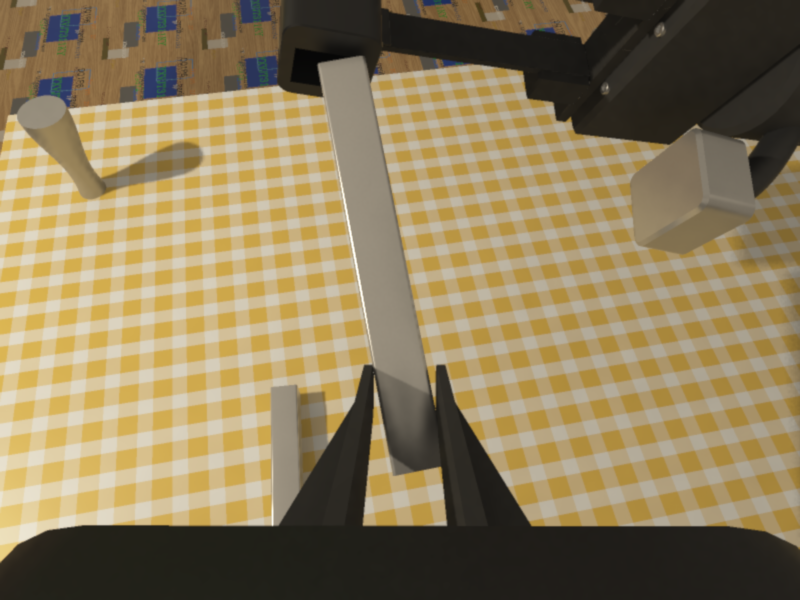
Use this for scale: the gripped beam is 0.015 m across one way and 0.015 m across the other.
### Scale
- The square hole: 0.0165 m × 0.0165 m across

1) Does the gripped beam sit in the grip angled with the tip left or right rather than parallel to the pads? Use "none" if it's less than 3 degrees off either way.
left

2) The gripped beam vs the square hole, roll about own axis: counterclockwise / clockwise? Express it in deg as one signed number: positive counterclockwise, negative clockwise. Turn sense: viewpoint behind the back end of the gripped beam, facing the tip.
+16

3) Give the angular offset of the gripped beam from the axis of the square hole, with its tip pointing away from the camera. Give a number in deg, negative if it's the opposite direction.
-5

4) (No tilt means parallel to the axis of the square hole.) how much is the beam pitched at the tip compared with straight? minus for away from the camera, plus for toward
+5°

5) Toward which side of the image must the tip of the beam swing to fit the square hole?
Right

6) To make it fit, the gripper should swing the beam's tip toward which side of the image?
Right

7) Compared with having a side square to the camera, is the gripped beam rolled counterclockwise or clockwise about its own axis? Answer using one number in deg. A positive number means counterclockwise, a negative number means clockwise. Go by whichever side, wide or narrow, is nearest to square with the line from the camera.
-1

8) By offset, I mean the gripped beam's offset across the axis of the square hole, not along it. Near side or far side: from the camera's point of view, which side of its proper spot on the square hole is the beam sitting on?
Near side

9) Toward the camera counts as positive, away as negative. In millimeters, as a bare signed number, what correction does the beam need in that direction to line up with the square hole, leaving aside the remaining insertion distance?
-2.1

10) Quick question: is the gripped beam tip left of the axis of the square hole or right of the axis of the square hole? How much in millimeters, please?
8.2 mm right

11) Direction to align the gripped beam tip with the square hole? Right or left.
left

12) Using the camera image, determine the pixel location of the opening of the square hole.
(318, 69)

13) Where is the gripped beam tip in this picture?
(343, 73)

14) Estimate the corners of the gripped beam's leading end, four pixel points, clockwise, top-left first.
(317, 63), (364, 55), (367, 82), (323, 89)

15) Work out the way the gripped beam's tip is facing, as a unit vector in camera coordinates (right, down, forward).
[-0.19, -0.96, 0.19]

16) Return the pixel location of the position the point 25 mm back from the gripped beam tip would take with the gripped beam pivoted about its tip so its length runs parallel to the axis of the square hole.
(343, 140)

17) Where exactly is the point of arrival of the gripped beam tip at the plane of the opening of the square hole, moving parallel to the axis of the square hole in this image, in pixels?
(343, 66)
